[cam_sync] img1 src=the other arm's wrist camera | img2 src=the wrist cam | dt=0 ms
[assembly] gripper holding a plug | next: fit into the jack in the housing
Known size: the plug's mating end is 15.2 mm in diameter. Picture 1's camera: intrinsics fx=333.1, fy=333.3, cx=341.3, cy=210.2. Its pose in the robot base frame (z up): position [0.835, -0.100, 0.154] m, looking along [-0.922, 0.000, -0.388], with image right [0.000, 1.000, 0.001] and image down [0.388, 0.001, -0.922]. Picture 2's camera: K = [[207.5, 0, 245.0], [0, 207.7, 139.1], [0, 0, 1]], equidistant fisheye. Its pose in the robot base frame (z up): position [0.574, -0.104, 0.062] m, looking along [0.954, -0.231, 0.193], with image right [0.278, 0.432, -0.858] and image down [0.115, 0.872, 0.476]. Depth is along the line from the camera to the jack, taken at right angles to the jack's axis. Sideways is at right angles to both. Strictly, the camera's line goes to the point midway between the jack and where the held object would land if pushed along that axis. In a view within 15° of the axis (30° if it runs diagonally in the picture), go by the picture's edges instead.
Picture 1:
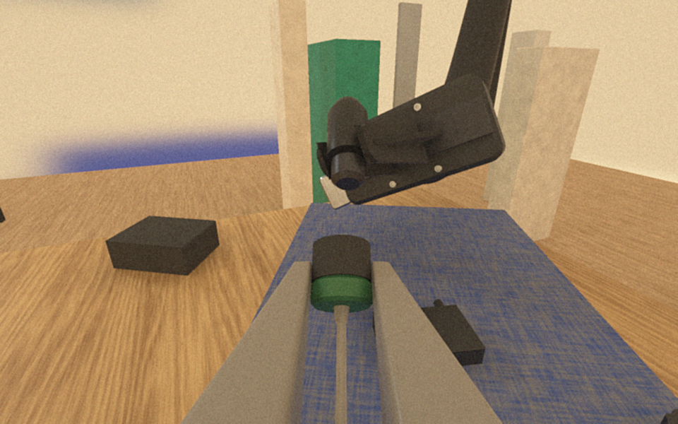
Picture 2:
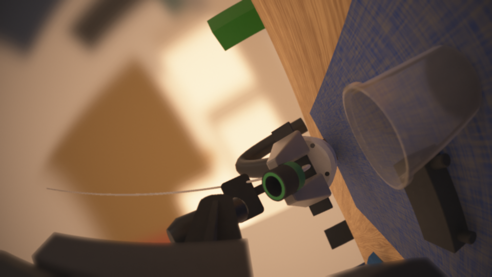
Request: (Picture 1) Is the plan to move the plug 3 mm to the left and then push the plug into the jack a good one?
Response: Yes. It's already straight, so go ahead.
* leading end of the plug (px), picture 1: (348, 184)
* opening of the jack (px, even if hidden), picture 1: (341, 246)
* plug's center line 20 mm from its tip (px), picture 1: (347, 148)
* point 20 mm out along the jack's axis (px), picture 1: (341, 203)
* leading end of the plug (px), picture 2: (242, 207)
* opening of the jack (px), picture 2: (273, 186)
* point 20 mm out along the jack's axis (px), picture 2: (252, 197)
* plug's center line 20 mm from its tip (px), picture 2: (215, 220)
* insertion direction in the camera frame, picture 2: [0.75, -0.21, 0.62]
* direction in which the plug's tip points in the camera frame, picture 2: [0.75, -0.21, 0.62]
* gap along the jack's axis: 29 mm
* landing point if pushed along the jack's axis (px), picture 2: (274, 190)
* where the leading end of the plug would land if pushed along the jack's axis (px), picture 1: (348, 246)
